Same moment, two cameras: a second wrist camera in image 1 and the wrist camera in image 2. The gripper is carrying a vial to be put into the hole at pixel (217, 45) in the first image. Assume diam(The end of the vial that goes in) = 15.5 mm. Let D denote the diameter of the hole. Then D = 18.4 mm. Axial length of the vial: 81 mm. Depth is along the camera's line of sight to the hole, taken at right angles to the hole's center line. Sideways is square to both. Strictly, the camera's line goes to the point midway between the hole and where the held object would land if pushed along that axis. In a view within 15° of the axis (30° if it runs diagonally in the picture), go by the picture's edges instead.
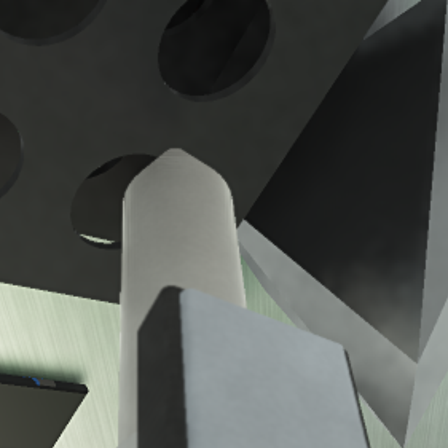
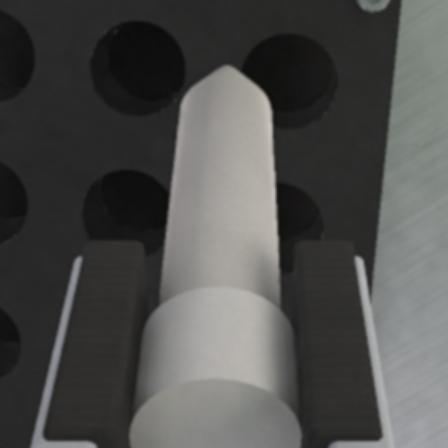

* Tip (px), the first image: (174, 159)
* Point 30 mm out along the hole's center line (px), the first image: (312, 163)
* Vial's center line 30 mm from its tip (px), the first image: (181, 274)
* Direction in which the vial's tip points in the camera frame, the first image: [0.00, -0.65, 0.76]
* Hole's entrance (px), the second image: (137, 69)
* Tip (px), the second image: (226, 75)
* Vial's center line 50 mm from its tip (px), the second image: (221, 253)
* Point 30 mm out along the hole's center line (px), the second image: (109, 93)
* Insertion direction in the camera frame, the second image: [0.03, -0.13, 0.99]
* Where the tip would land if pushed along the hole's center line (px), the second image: (228, 72)
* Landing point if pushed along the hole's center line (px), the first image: (165, 144)
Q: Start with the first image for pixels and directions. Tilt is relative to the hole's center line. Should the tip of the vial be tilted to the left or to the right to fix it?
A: The tip should be tilted to the left.
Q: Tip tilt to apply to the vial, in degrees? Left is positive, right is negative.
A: +13°
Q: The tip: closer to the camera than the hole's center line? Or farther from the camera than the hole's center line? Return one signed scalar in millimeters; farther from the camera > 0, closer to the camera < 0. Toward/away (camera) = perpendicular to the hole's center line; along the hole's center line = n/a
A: 9
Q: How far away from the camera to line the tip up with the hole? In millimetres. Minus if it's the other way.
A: -9
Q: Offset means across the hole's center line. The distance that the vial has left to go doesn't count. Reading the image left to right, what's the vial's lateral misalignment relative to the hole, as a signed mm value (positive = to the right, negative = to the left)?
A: -15 mm
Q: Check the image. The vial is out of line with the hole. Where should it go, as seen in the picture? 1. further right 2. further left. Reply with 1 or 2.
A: 1
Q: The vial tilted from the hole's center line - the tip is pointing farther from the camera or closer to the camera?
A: Farther
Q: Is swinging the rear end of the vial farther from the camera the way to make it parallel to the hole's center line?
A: Yes
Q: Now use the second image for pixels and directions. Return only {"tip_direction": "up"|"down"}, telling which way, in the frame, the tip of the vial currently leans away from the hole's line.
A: {"tip_direction": "up"}
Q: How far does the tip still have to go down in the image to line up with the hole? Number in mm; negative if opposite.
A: 0
